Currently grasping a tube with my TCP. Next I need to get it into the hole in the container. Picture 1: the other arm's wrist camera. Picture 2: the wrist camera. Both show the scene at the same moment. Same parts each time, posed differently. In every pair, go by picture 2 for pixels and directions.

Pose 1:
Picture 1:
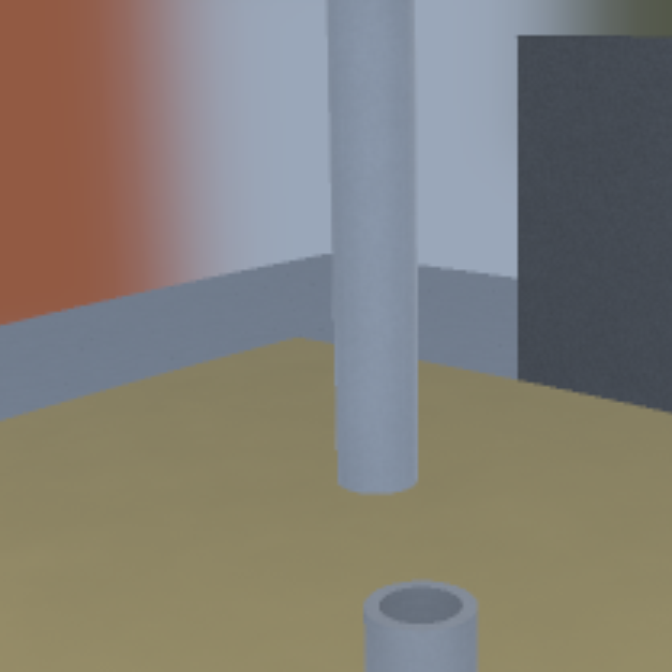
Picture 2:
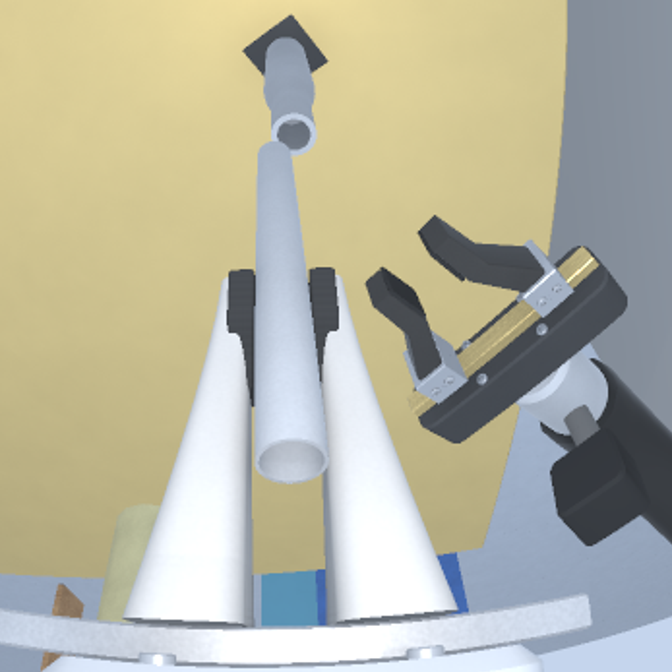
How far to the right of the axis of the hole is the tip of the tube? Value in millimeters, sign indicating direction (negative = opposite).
-6.8
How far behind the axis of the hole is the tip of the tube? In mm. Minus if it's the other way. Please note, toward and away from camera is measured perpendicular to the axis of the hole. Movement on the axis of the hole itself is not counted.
1.3

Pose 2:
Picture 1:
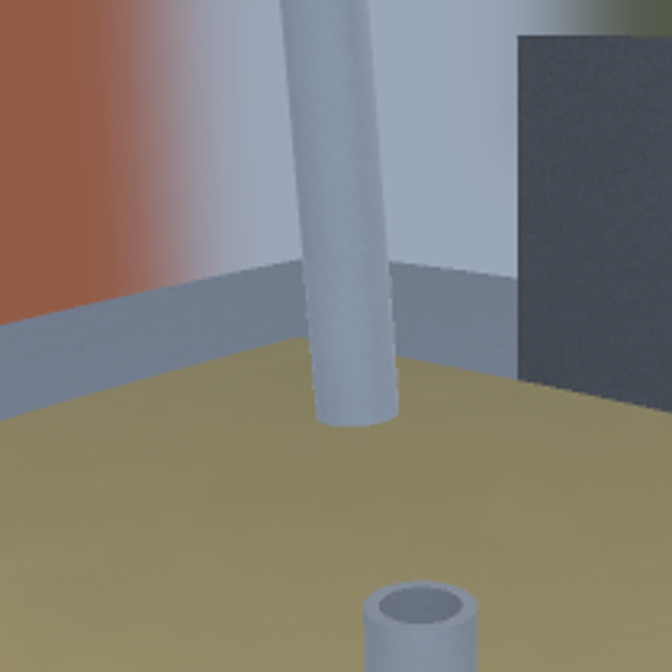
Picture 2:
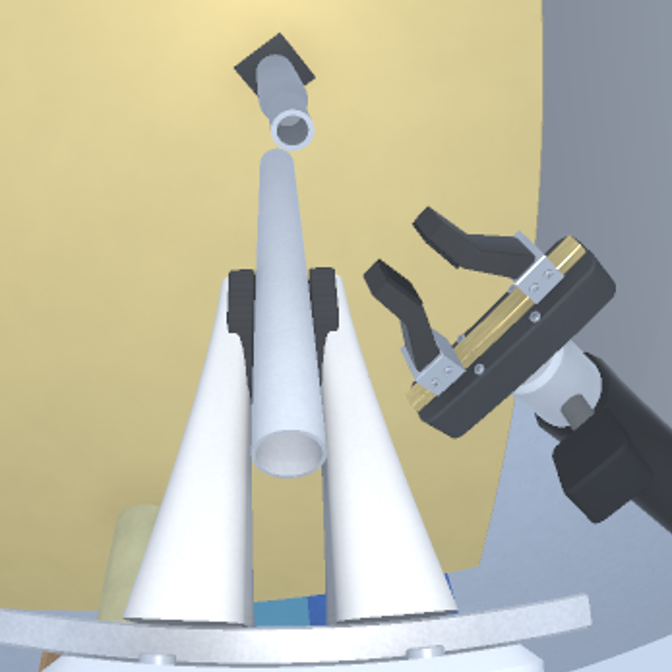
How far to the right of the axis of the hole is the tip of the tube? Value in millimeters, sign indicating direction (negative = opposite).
-7.7
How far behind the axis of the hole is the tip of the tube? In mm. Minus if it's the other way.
2.9

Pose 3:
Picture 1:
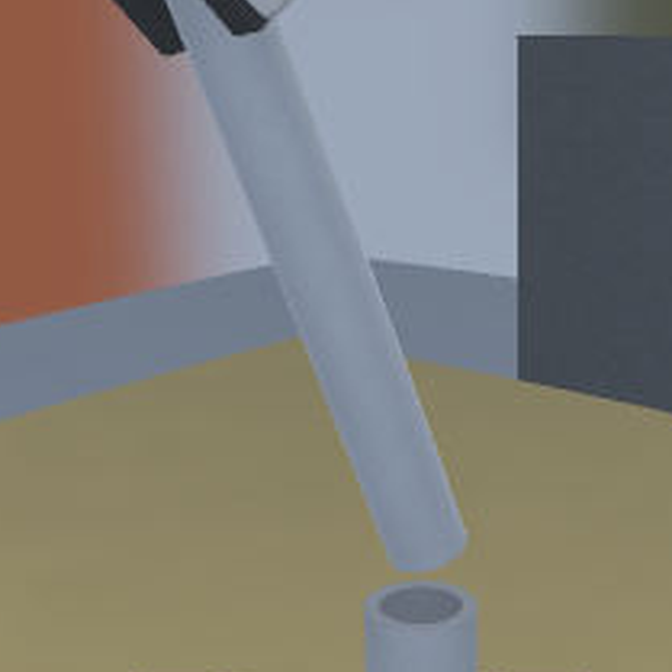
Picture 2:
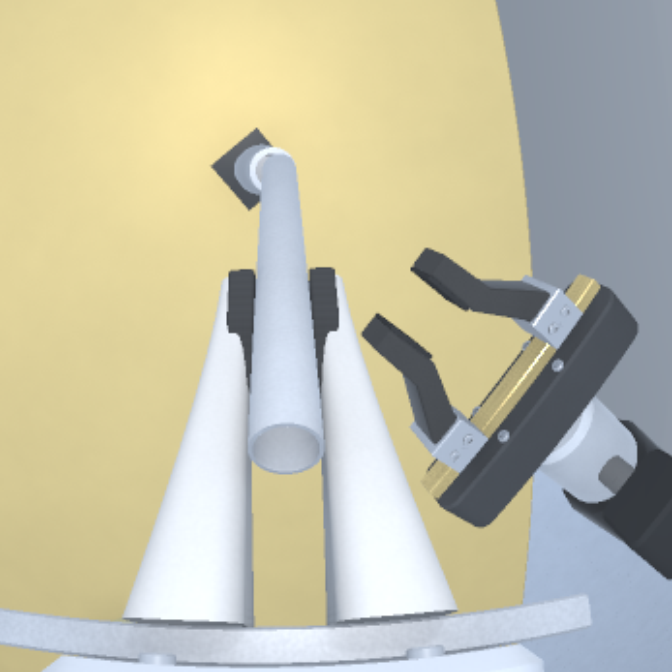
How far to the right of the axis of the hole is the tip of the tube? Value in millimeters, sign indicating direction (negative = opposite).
1.4
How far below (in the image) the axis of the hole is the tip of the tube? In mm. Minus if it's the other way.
-0.3
